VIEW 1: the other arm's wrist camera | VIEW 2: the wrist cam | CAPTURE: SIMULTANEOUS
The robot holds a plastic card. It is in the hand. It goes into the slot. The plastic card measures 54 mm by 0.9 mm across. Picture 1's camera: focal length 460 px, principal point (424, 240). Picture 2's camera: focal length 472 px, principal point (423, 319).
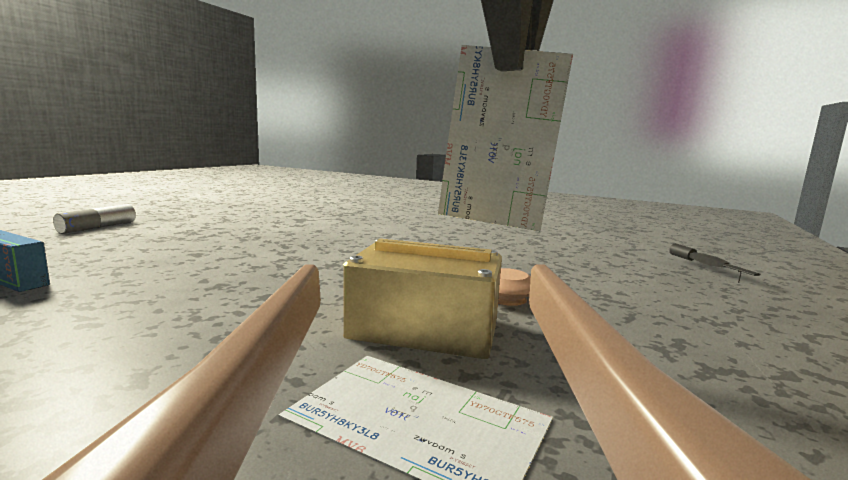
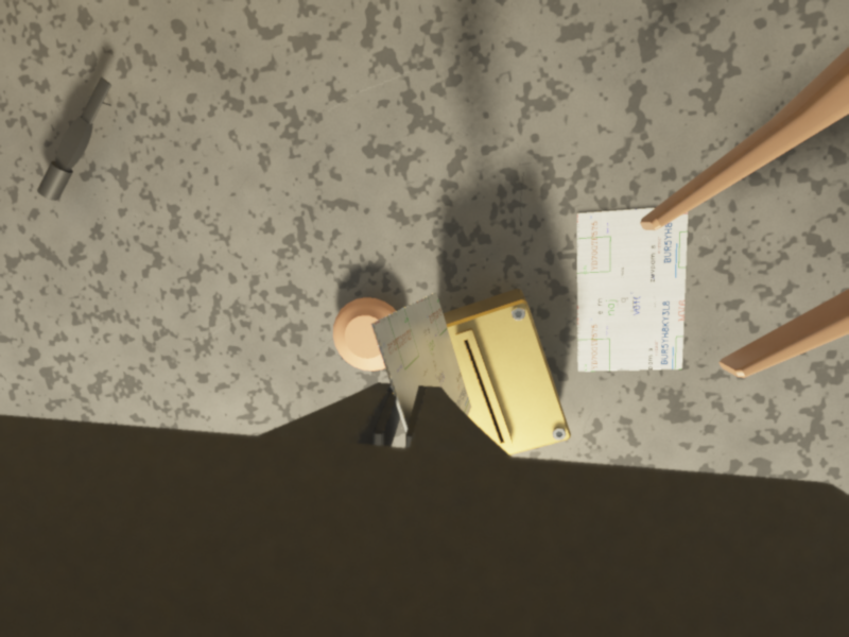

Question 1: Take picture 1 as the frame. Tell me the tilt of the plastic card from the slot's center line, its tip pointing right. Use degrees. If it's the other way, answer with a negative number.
-5

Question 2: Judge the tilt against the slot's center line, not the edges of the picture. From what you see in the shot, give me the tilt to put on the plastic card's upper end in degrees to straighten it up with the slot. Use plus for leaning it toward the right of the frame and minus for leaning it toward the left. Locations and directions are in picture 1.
-5°

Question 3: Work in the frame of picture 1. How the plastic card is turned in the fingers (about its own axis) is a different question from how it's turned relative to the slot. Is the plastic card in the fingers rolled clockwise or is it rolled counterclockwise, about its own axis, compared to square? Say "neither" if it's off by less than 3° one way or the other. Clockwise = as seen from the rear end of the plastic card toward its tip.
Counterclockwise

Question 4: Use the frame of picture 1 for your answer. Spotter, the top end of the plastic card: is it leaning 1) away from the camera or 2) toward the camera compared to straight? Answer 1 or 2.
1

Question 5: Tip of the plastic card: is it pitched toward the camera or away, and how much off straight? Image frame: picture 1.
Toward, 3°

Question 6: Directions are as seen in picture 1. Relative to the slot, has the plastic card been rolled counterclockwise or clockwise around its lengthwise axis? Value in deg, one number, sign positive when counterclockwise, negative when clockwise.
-2
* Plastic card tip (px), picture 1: (487, 222)
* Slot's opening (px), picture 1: (432, 245)
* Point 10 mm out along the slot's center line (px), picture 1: (433, 227)
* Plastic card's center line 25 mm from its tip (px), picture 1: (495, 174)
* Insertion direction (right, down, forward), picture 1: [-0.05, 0.97, 0.23]
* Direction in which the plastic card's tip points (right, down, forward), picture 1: [-0.13, 0.97, 0.19]
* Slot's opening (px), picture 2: (484, 392)
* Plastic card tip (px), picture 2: (453, 350)
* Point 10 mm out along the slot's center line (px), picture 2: (484, 399)
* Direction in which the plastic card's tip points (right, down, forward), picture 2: [0.22, -0.15, 0.96]
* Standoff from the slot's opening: 14.0 mm
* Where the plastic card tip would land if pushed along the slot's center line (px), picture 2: (455, 342)
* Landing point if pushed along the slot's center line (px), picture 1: (485, 248)

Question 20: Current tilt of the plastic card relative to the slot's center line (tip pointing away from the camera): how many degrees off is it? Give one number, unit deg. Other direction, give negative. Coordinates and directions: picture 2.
2

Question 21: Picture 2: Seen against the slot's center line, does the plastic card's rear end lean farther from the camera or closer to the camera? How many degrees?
2° closer
